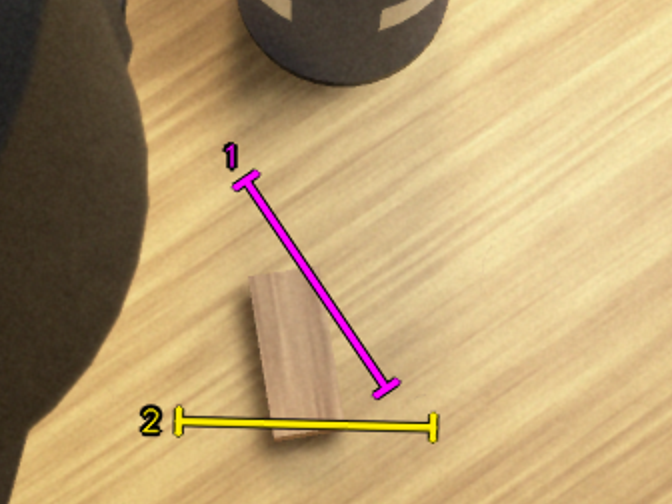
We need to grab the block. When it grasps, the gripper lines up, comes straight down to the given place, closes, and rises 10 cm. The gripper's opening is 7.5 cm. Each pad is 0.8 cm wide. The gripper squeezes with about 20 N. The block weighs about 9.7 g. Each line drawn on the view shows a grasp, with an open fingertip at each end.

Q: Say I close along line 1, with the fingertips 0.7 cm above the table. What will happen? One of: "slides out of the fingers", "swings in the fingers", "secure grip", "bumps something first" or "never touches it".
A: slides out of the fingers
